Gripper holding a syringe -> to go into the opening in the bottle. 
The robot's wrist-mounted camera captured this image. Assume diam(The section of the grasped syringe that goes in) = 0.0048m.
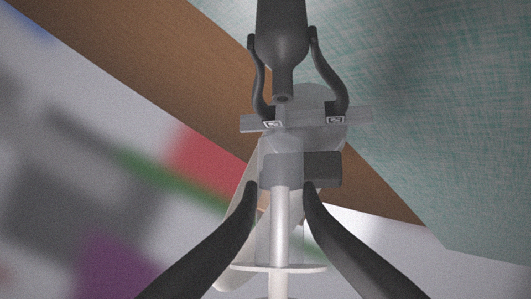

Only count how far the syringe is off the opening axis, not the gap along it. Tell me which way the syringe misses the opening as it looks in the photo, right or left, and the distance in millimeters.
Left, 1 millimeter
